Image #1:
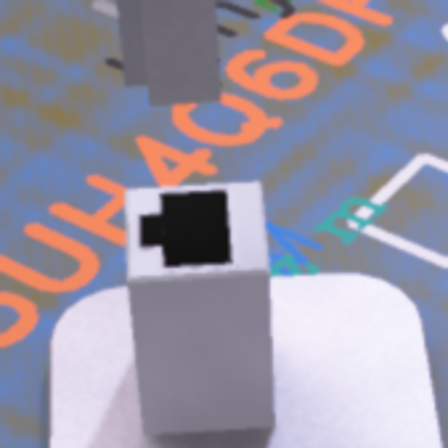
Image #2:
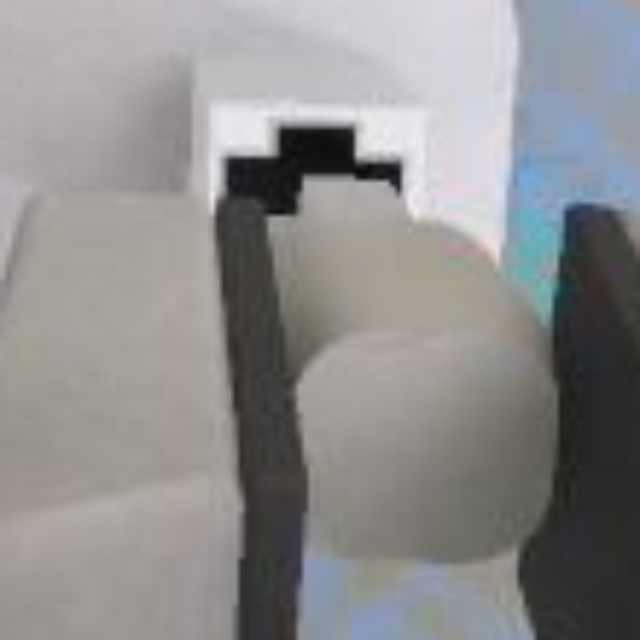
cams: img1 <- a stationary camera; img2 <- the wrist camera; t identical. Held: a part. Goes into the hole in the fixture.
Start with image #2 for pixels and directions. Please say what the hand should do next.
It's lined up and straight, so slide it straight in.
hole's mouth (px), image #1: (195,228)
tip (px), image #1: (183,69)
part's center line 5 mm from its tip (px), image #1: (180,22)
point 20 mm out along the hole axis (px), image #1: (183,56)
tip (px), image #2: (338,269)
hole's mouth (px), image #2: (311,208)
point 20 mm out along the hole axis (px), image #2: (342,276)
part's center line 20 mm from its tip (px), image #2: (380,358)
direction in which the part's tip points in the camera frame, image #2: [0.04, -0.31, 0.95]
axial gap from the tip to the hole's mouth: 18.7 mm
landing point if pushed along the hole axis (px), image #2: (310,207)
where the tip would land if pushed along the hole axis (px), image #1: (194,229)
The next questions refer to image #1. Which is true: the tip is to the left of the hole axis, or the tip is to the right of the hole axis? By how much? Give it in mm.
0.1 mm left
